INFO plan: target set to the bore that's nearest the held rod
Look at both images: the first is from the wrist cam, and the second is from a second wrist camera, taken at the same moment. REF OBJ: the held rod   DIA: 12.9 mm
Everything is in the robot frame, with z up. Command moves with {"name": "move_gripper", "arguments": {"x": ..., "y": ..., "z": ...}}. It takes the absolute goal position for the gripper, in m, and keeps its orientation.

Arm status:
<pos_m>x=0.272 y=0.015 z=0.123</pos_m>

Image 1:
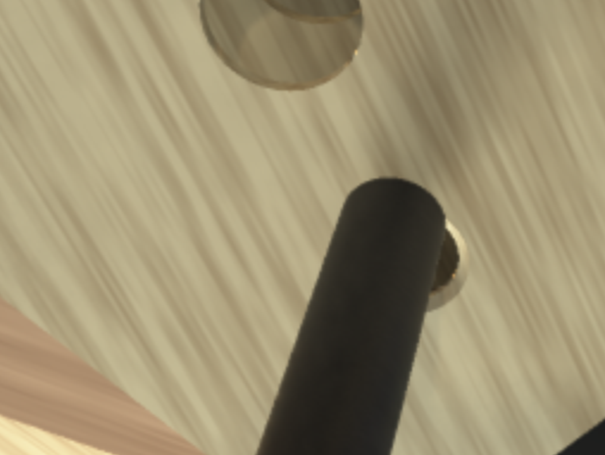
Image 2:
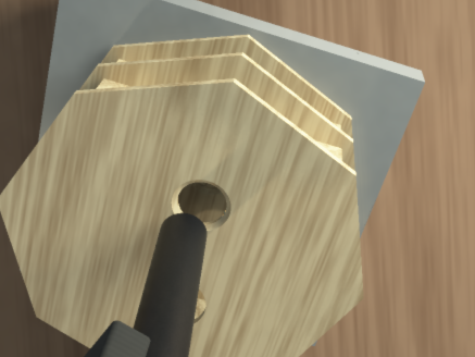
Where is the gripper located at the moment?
x=0.272 y=0.015 z=0.123
